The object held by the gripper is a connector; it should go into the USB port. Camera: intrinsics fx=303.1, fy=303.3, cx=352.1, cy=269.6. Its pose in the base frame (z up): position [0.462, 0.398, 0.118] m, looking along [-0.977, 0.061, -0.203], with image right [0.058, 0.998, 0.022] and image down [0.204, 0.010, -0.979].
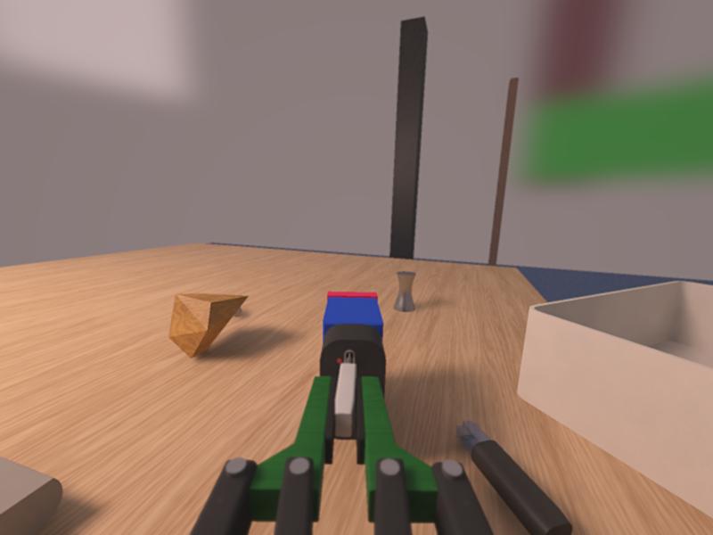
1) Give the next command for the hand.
Tilt the connector's back end 3° right, pivoting on its tip. Move the connector 0.8 mm towards the camera. Then guide it straight in.
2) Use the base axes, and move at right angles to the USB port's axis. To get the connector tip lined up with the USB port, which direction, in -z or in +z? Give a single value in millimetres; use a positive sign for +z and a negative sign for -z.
0.8
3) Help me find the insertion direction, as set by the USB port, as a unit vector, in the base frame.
[-1.00, 0.05, 0.00]
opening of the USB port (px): (349, 360)
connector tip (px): (349, 365)
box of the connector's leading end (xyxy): [346, 357, 352, 374]
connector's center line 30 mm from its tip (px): (344, 410)
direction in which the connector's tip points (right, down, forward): [0.04, -0.20, 0.98]
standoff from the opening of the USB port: 2.9 mm
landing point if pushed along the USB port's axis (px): (349, 362)
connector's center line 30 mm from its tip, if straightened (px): (349, 410)
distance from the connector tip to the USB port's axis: 0.8 mm
